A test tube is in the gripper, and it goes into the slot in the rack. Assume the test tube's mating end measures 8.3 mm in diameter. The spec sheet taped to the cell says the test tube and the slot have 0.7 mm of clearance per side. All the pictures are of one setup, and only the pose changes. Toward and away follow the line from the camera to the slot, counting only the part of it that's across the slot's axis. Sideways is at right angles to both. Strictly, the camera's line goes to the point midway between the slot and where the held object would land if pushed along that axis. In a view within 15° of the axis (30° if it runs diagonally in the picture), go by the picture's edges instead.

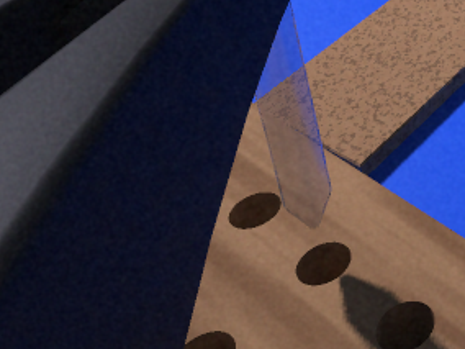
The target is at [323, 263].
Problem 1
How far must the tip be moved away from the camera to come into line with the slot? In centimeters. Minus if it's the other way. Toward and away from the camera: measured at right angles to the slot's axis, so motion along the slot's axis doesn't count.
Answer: -0.2

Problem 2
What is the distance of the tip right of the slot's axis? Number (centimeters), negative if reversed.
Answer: 0.0

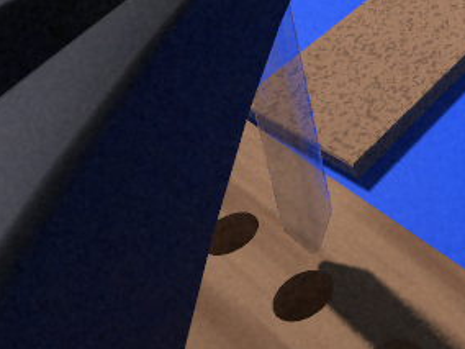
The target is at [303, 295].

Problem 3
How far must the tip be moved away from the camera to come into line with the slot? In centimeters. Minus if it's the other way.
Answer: -0.6

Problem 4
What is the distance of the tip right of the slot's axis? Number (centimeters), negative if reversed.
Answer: 0.3

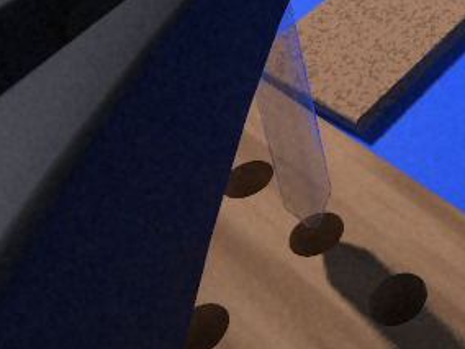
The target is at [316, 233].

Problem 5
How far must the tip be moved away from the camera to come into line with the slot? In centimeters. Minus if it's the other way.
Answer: 0.0

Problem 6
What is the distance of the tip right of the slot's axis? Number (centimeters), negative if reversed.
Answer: 0.0

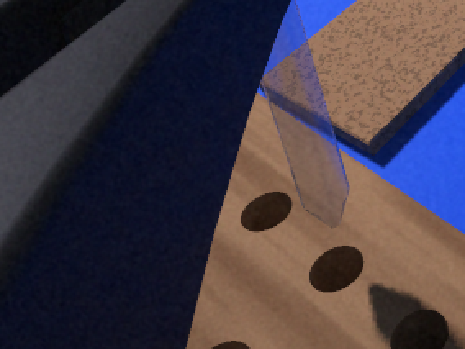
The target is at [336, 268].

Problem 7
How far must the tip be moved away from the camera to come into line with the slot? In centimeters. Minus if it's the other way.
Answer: -0.2

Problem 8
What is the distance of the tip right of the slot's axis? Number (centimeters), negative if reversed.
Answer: 0.1

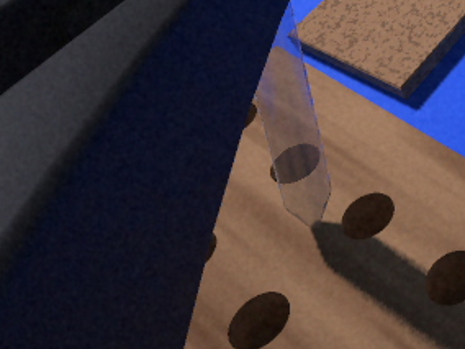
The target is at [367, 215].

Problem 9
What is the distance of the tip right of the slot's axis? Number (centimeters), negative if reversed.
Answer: -0.9

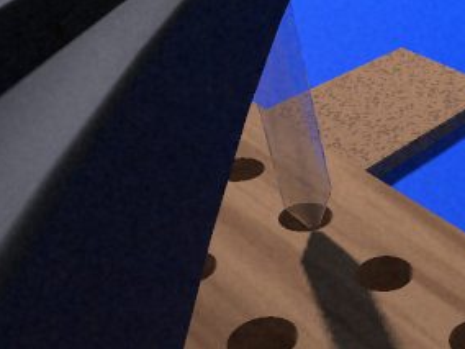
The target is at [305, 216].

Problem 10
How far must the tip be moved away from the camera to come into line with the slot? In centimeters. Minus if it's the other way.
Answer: 0.4

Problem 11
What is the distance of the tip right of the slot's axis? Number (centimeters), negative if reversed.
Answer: 0.2

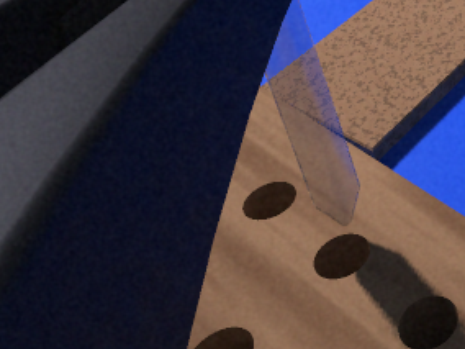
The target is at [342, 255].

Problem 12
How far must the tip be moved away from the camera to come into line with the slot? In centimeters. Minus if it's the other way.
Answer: -0.5

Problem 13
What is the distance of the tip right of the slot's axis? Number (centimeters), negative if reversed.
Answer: 0.2

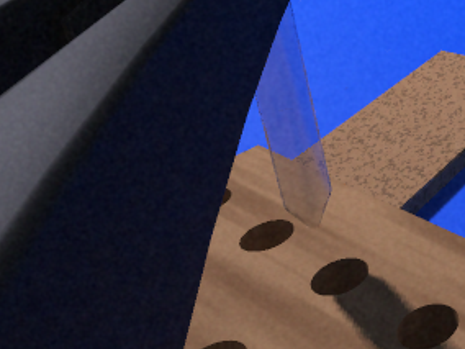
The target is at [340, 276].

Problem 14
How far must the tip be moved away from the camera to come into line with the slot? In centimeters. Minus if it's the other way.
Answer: -0.9

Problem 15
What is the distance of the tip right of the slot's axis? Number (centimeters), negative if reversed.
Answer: -0.3
